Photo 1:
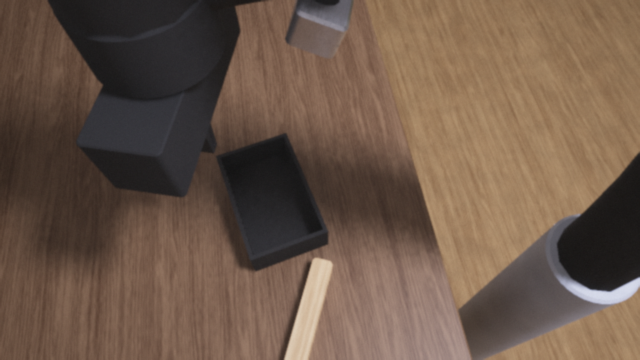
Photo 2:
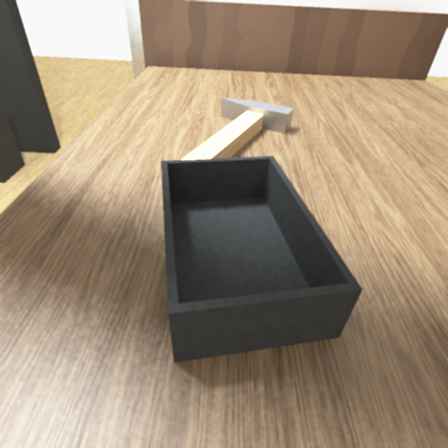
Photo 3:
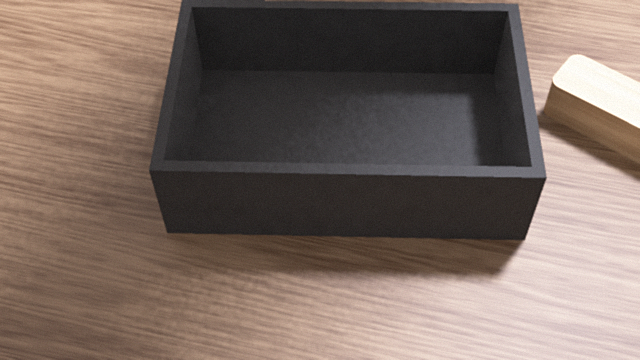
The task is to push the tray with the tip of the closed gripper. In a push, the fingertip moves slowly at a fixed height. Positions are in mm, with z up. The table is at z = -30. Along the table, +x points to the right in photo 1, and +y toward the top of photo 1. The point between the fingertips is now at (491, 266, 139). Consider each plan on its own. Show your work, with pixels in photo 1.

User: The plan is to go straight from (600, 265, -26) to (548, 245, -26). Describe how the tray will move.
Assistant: Center of mass: (271, 201)
Path: (347, 231) to (297, 250)
Looking along the push, its line passes 57 mm left of the center of mass.
Pushing on the left turns it clockwise.
Answer: It slides, and turns clockwise by about 25° (seen from above).

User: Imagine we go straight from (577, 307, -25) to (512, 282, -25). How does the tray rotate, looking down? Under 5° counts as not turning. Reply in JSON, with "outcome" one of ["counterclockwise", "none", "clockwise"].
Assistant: Center of mass: (271, 201)
Path: (325, 194) to (263, 217)
Looking along the push, its line passes 9 mm left of the center of mass.
Pushing on the left turns it clockwise.
Answer: {"outcome": "clockwise"}

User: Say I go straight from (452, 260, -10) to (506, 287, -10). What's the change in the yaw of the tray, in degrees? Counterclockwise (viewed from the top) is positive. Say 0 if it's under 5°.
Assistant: Center of mass: (271, 201)
Path: (199, 232) to (255, 206)
The line of the push goes through the center of mass.
That leaves almost no lever to turn it.
Answer: 0

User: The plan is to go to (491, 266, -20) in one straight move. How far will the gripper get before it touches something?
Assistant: Path of the gripper's tip: (203, 147) to (240, 229)
Height above the table: 169 mm to 10 mm
After 135 mm, a finger hits the tray at (241, 220).
Answer: About 135 mm

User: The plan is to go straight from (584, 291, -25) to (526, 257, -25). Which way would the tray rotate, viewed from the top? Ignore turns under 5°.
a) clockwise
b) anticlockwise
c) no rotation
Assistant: Center of mass: (271, 201)
Path: (332, 208) to (275, 239)
Looking along the push, its line passes 36 mm left of the center of mass.
Pushing on the left turns it clockwise.
Answer: a
